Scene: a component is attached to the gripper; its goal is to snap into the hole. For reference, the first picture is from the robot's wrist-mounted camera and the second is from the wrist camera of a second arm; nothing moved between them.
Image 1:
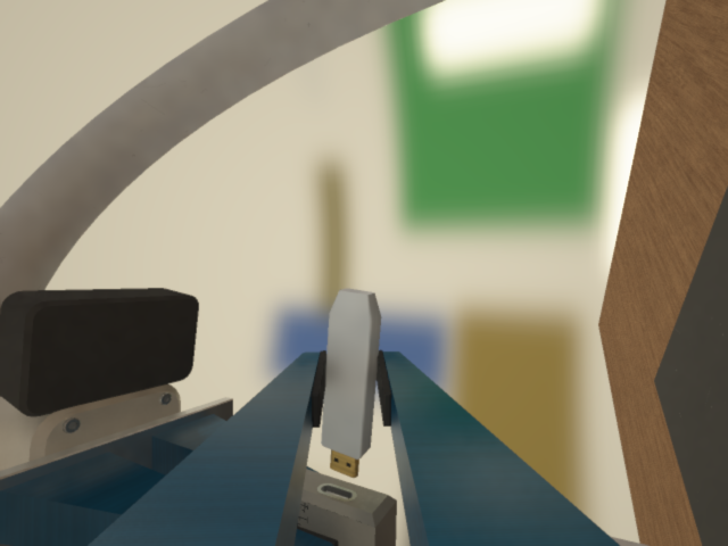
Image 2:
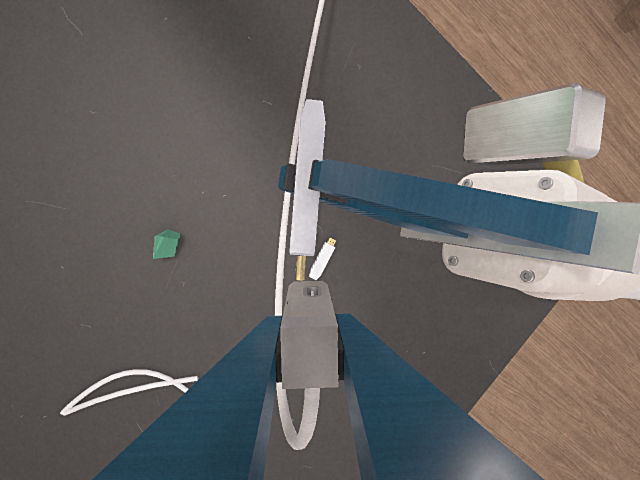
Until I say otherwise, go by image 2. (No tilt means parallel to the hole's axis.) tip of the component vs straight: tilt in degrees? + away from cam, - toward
-6.4°
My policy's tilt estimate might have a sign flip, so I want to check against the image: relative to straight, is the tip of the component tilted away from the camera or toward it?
The tip is tilted toward the camera.
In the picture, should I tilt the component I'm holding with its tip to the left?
No
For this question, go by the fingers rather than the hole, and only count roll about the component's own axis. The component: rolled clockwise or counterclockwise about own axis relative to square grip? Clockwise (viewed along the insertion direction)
Clockwise
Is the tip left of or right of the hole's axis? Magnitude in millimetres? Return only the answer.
Left, 3.5 mm
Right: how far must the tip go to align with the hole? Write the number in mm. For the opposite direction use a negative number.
3.5
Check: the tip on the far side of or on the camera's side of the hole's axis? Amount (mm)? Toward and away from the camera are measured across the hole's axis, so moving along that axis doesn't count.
Camera's side, 0.1 mm
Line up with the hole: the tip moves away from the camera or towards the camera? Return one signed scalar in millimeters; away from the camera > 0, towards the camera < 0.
0.1
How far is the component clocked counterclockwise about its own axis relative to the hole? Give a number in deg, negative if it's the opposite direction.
1.7
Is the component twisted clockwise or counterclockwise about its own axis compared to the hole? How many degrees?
Counterclockwise, 1.7°
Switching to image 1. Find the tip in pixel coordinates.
(343, 471)
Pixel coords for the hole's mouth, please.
(336, 492)
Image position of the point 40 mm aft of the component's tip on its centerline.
(354, 324)
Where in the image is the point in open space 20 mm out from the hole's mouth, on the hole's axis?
(338, 413)
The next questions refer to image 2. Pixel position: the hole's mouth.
(312, 291)
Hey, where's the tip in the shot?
(299, 279)
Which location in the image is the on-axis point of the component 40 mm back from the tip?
(311, 136)
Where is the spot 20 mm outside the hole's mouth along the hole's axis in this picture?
(311, 220)
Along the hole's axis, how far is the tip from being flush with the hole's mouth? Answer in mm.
3.6 mm
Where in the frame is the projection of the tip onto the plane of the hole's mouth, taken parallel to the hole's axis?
(299, 291)
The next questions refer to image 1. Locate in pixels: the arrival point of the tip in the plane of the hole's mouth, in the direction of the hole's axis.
(343, 485)
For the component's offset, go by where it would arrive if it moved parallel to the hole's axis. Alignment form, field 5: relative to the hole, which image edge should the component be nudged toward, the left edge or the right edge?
Left edge
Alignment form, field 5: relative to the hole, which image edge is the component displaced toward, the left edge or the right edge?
Right edge
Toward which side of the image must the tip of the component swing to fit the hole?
Right
